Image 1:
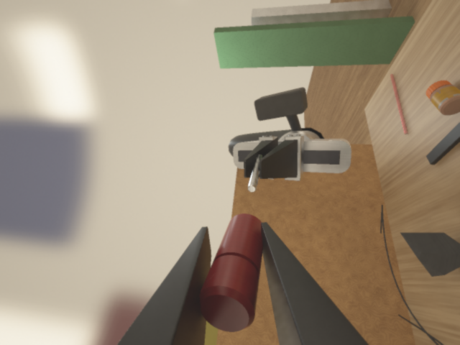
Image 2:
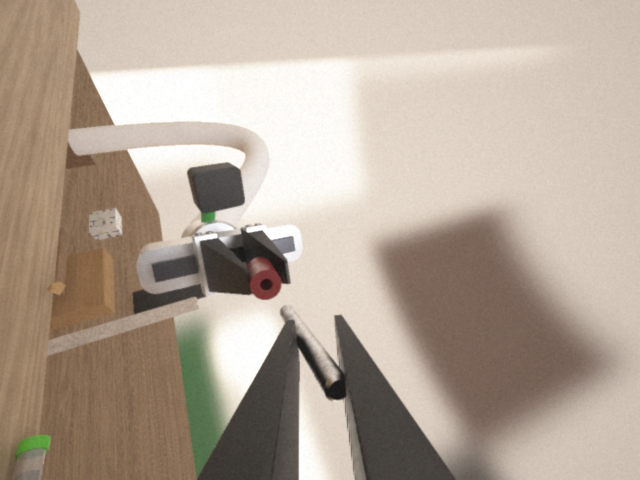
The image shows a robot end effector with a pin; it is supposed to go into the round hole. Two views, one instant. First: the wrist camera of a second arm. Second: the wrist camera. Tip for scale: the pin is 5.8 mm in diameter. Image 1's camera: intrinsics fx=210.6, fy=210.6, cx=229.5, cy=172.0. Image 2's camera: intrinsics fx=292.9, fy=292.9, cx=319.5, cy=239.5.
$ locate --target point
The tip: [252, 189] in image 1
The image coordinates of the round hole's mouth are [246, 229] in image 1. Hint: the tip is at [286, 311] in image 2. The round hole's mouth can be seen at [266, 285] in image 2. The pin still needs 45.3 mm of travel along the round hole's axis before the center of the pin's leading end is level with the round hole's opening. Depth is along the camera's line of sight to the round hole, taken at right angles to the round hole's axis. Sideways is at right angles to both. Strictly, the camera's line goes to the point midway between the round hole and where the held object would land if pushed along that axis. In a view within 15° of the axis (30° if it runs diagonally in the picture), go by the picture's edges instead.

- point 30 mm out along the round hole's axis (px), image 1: [254, 200]
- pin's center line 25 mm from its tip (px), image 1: [255, 173]
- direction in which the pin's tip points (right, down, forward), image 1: [-0.21, 0.41, -0.89]
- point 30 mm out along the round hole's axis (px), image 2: [273, 302]
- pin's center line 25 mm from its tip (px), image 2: [299, 331]
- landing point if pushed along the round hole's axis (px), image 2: [271, 282]
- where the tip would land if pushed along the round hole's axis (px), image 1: [239, 228]
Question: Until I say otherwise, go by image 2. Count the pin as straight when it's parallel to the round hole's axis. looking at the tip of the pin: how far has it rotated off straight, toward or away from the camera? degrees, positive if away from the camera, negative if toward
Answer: +5°
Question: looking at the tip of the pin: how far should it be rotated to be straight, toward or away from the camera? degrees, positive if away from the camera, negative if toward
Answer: -5°
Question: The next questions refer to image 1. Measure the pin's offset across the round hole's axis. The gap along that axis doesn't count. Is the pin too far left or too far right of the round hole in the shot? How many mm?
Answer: Left, 3.1 mm
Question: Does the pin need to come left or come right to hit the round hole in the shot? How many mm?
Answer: Right, 3.1 mm
